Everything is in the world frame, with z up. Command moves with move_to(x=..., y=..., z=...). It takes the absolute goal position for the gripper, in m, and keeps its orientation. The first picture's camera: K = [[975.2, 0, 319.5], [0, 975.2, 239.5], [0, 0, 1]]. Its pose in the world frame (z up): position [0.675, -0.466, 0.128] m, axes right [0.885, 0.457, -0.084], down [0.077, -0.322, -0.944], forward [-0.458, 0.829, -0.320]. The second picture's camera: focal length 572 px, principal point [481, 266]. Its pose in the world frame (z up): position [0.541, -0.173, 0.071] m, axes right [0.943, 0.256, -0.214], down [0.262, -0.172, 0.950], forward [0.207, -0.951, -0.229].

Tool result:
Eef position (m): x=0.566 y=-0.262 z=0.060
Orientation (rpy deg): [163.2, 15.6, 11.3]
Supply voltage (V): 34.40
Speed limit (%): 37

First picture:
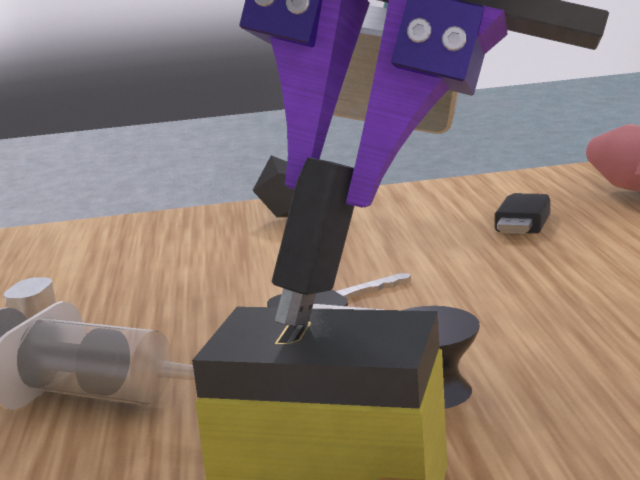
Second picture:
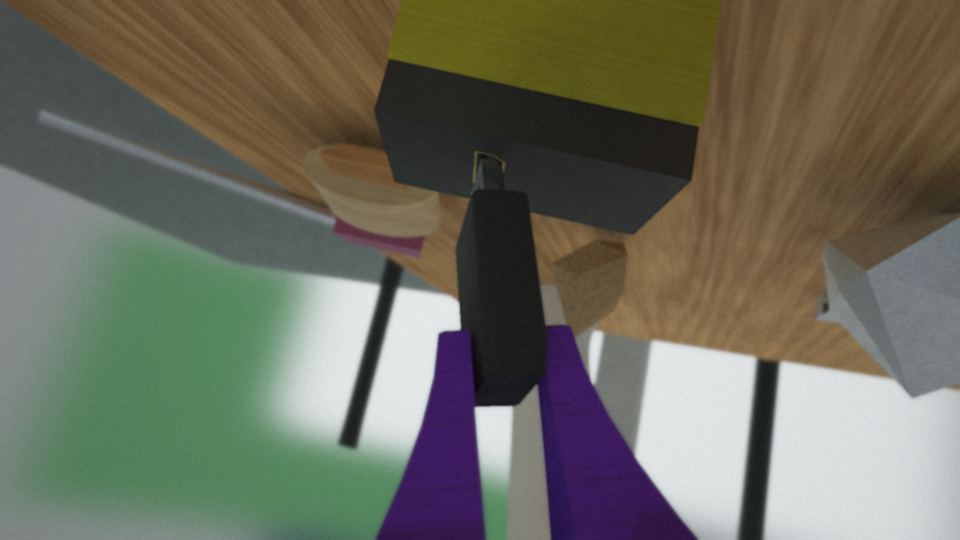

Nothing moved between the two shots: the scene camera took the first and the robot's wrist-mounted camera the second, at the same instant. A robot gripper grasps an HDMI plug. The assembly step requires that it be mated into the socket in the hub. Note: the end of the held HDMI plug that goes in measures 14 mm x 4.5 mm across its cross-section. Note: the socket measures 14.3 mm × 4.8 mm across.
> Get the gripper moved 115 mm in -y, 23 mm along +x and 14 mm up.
move_to(x=0.589, y=-0.377, z=0.074)

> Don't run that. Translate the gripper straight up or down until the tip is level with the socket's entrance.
move_to(x=0.566, y=-0.262, z=0.057)

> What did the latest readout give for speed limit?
37%
